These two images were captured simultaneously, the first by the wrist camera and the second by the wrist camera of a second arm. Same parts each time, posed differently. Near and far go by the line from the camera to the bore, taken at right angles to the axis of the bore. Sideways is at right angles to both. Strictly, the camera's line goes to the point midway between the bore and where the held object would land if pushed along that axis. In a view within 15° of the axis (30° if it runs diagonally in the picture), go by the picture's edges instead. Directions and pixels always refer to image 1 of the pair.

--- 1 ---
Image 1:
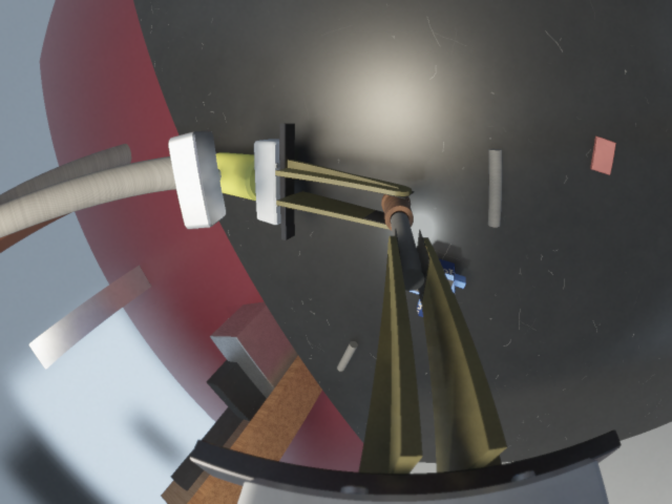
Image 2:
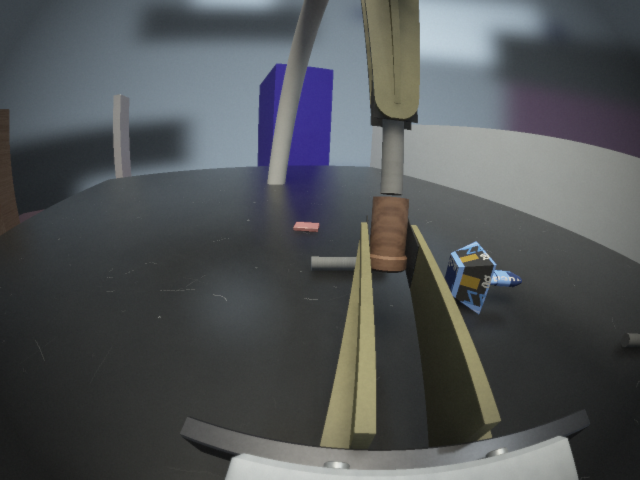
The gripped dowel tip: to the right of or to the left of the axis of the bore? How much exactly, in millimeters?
0 mm

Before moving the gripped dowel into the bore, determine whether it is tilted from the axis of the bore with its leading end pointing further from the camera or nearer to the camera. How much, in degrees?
0°

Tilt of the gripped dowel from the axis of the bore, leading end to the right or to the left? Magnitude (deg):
0°

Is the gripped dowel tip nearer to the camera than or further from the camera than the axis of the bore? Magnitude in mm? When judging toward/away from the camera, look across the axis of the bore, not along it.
0 mm

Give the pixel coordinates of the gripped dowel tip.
[399, 220]

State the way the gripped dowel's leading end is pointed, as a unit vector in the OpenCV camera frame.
[0.13, -0.47, 0.87]

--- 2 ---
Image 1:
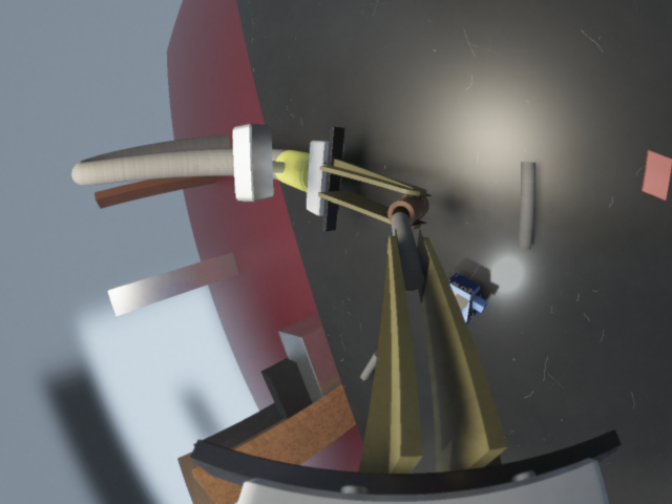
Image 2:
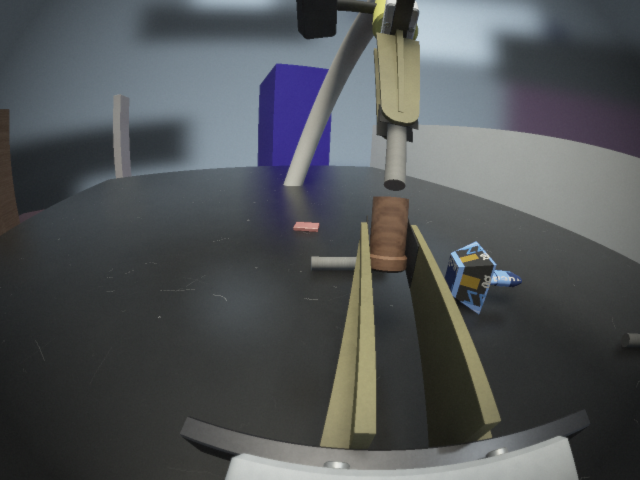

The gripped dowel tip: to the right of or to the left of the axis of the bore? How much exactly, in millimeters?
2 mm right

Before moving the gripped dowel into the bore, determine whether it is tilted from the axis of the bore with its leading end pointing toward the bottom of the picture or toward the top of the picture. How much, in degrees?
6° up

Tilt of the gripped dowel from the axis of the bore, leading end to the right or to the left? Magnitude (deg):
24° left

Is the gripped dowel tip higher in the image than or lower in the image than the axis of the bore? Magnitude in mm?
2 mm lower

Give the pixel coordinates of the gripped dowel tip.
[400, 220]

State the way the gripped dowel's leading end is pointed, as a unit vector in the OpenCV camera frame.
[0.13, -0.48, 0.87]

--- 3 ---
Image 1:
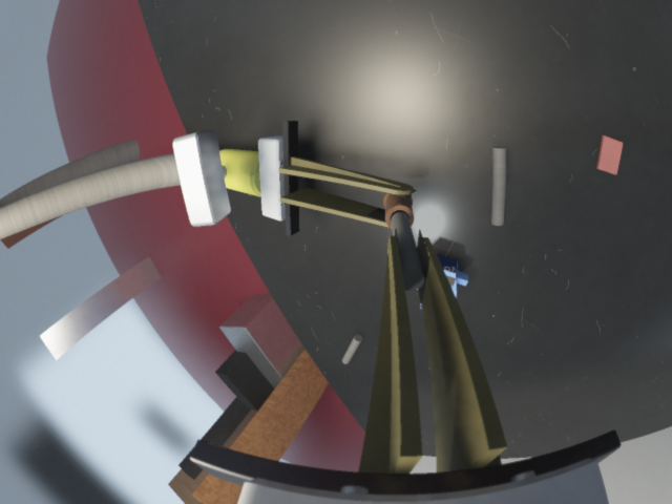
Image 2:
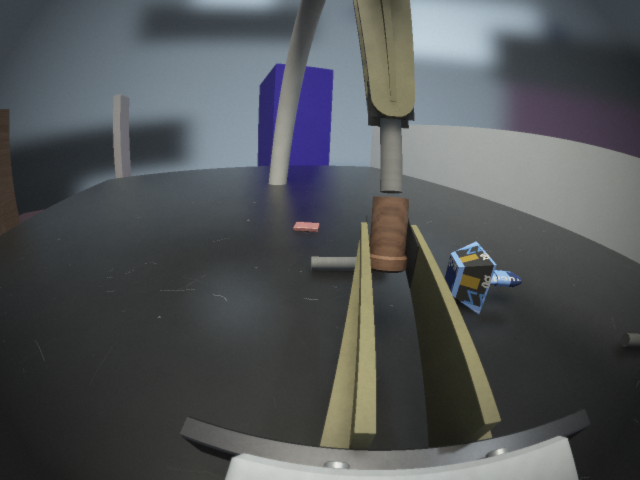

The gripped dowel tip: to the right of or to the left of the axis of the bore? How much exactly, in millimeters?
0 mm

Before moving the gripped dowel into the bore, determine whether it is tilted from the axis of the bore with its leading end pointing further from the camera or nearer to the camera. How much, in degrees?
2° further

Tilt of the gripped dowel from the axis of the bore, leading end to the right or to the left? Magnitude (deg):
2° left

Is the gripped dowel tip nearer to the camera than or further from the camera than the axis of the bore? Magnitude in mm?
0 mm

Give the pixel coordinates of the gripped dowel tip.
[400, 220]

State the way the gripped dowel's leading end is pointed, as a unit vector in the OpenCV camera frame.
[0.13, -0.48, 0.87]

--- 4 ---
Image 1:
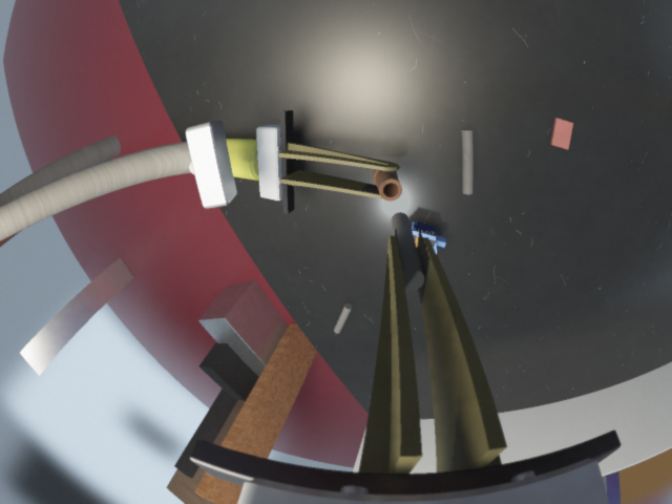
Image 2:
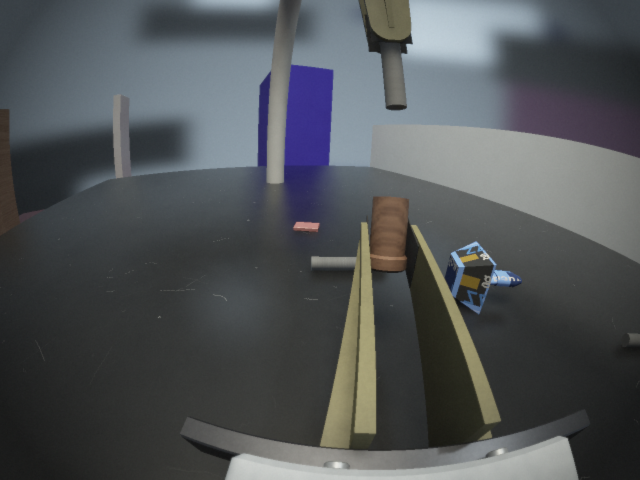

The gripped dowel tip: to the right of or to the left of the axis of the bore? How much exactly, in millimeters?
2 mm left

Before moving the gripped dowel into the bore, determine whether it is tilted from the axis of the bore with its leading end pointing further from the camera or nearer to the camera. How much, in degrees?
7° further

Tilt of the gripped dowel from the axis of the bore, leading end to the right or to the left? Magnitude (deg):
3° right

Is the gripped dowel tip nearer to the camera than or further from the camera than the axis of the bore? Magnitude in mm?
0 mm

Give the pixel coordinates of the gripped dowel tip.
[400, 220]

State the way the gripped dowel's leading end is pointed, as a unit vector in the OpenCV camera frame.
[0.13, -0.48, 0.87]
